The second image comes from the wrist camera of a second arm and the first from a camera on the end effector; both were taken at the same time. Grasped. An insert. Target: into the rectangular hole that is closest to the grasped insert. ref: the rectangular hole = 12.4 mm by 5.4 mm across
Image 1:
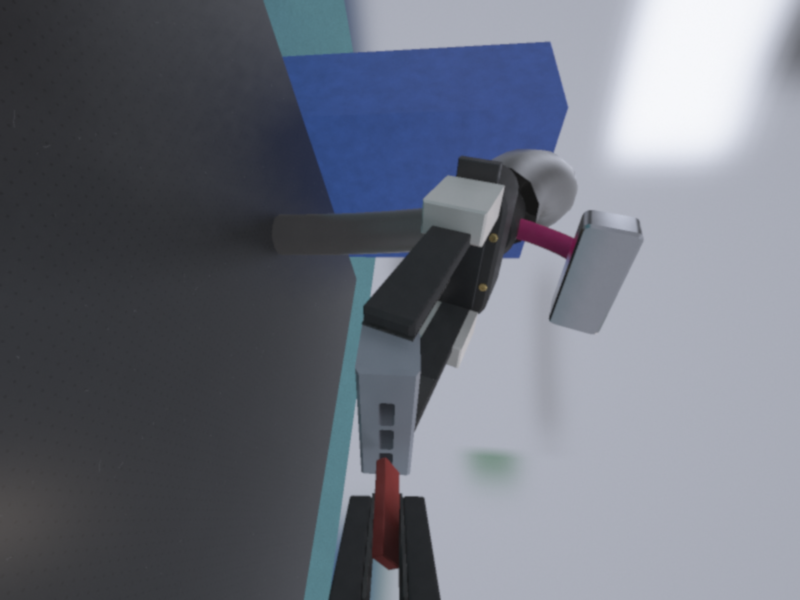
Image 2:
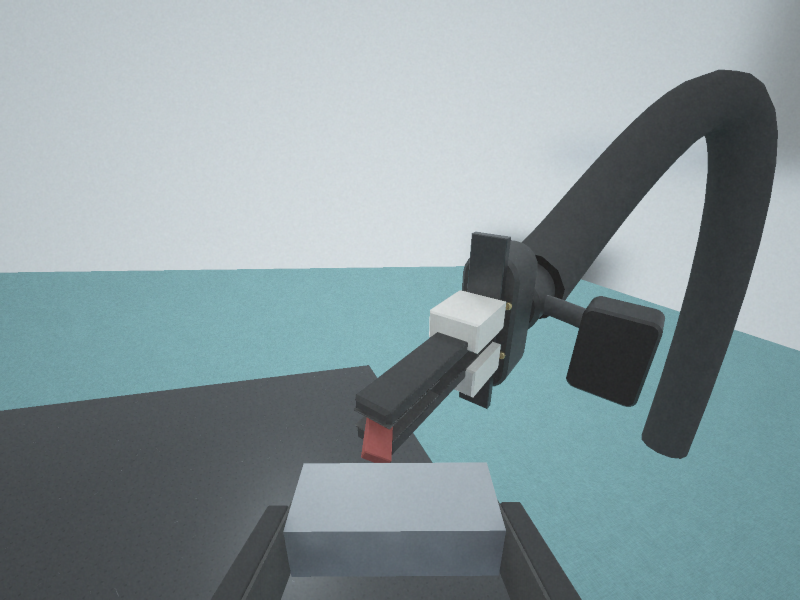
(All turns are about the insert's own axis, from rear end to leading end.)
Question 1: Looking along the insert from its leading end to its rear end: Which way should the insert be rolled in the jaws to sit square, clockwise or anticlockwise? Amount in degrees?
27 degrees anticlockwise

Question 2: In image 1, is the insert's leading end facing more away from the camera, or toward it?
away

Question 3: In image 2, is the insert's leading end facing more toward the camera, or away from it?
toward

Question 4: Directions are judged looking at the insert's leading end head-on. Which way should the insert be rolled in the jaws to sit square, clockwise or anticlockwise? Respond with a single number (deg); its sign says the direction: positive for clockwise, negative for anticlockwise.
-27
